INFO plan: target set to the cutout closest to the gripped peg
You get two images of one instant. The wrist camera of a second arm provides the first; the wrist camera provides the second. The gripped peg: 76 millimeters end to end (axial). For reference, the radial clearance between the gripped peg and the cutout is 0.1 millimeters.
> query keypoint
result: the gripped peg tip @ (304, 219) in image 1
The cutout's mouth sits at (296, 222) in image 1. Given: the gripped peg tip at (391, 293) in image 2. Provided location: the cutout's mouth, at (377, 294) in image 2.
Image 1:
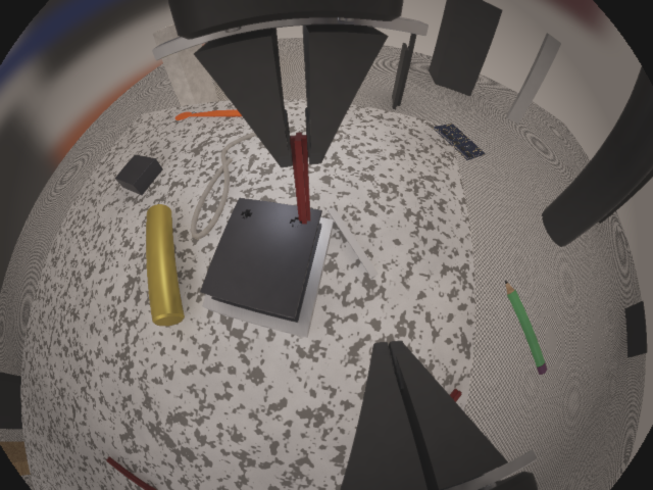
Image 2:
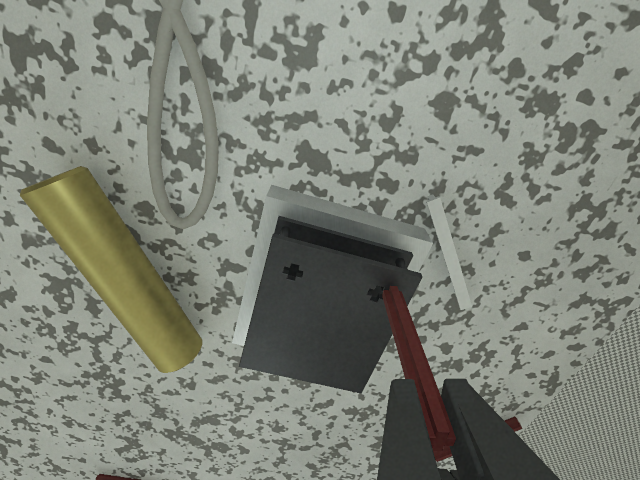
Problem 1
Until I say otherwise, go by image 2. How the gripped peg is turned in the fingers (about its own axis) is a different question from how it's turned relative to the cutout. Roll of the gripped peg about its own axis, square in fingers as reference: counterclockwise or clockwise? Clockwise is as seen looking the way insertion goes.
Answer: clockwise

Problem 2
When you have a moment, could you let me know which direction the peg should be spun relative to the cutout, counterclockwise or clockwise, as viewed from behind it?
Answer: Clockwise

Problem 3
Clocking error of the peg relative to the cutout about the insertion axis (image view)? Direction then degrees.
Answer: CCW 11.4 deg

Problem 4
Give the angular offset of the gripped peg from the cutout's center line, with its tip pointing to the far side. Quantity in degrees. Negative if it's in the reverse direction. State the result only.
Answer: +2.4

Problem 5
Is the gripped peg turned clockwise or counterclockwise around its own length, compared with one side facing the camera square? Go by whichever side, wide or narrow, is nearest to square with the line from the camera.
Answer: clockwise
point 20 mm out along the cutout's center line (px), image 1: (293, 206)
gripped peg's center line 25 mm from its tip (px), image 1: (303, 198)
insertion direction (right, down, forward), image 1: [0.00, 0.41, 0.91]
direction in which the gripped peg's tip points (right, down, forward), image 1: [-0.01, 0.46, 0.89]
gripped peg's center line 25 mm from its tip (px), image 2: (402, 326)
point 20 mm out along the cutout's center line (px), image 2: (382, 321)
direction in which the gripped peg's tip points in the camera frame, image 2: [0.00, -0.43, 0.91]
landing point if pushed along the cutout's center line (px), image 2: (391, 292)
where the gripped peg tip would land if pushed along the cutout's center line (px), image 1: (304, 220)
